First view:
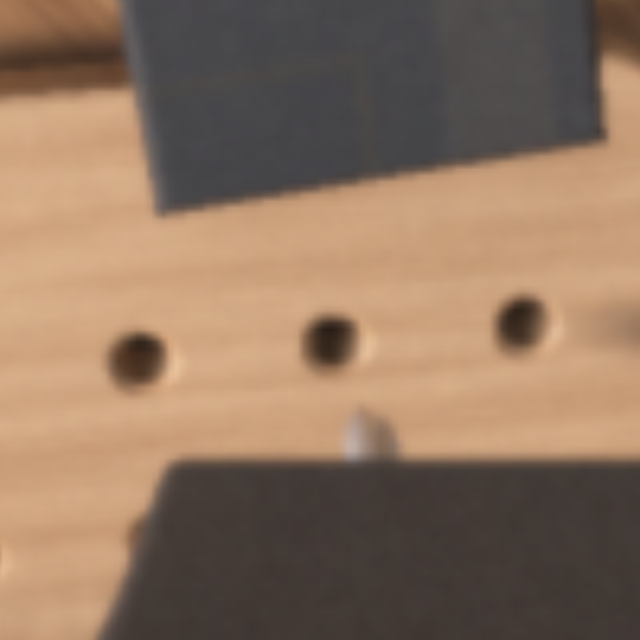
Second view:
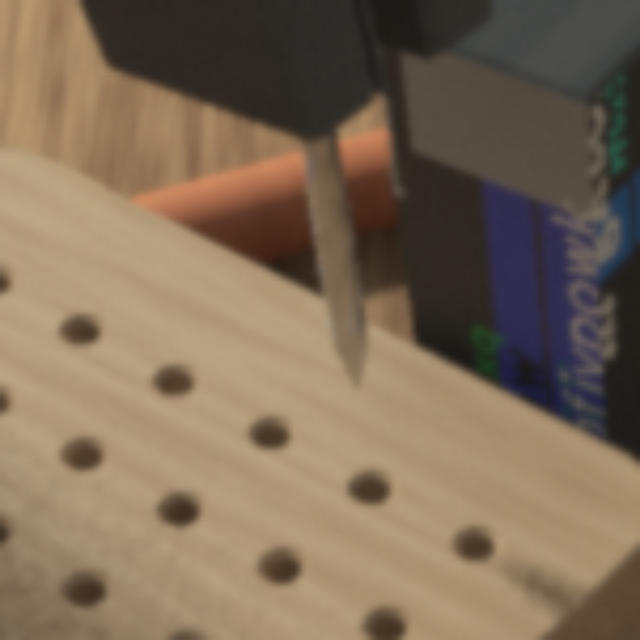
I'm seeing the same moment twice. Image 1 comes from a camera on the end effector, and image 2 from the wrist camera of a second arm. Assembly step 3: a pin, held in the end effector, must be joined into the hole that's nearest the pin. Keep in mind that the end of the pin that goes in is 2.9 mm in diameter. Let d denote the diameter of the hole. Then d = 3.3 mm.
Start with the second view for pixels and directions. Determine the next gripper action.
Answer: It's lined up and straight, so guide it straight in.
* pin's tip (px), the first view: [359, 410]
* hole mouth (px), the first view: [337, 344]
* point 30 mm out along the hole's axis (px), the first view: [406, 543]
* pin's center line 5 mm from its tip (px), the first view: [370, 442]
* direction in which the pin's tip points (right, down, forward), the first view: [-0.13, -0.44, 0.89]
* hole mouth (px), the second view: [372, 487]
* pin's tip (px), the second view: [357, 386]
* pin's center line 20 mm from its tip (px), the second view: [326, 182]
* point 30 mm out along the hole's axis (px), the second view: [328, 198]
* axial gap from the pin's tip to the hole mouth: 0.011 m
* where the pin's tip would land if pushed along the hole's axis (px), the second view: [372, 487]
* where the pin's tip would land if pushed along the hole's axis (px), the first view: [337, 344]
